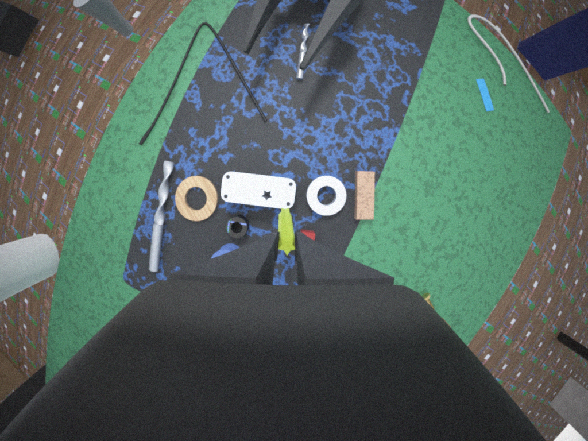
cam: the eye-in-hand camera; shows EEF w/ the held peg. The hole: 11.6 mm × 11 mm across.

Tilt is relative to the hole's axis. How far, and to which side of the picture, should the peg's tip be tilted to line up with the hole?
2° to the right
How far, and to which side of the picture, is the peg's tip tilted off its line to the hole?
2° to the left
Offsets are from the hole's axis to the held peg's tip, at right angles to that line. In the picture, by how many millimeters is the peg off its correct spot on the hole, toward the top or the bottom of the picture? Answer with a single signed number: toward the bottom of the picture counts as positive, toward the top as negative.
+13.1 mm
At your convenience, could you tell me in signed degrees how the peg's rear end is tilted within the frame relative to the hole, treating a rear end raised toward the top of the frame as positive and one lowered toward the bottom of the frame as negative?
-6°
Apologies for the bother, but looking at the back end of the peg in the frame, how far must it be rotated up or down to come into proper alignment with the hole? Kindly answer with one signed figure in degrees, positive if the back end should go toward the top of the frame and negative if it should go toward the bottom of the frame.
+6°
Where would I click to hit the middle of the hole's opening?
(266, 195)
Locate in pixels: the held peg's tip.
(284, 212)
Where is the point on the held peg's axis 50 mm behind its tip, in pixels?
(286, 228)
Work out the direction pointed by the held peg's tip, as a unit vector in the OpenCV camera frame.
[-0.05, -0.25, 0.97]
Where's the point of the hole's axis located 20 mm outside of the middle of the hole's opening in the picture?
(265, 196)
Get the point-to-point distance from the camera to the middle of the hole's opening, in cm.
27.5 cm
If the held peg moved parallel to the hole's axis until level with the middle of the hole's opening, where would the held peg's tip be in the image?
(285, 208)
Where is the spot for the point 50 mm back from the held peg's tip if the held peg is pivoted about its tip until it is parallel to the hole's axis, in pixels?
(283, 220)
